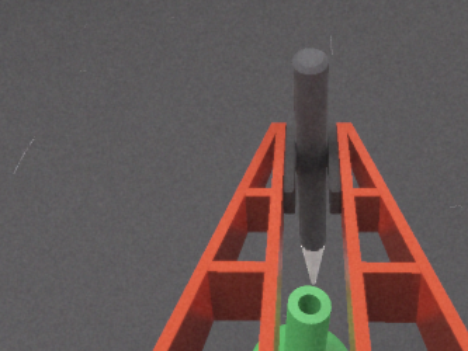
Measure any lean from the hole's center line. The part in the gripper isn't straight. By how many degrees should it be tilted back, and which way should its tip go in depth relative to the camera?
15.4°, tip toward the camera

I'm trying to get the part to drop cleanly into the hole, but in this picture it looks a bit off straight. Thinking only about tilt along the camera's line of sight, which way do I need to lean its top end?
Away from the camera

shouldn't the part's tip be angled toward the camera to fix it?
yes

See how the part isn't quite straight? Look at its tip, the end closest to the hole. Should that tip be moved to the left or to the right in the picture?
Left

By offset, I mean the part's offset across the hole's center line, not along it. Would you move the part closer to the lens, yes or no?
No
